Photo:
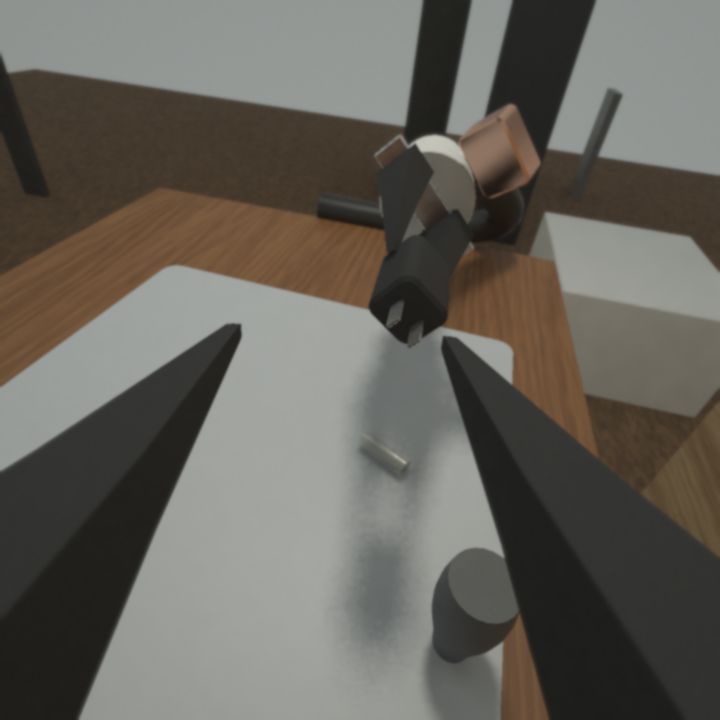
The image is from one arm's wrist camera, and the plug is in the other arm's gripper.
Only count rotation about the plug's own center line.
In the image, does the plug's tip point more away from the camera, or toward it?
Toward
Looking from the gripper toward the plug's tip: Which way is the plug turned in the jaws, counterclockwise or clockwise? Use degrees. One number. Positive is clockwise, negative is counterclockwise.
6
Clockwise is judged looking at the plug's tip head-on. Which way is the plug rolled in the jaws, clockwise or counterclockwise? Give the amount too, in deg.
Counterclockwise, 6°
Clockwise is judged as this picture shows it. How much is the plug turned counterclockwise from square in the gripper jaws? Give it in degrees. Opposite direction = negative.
6
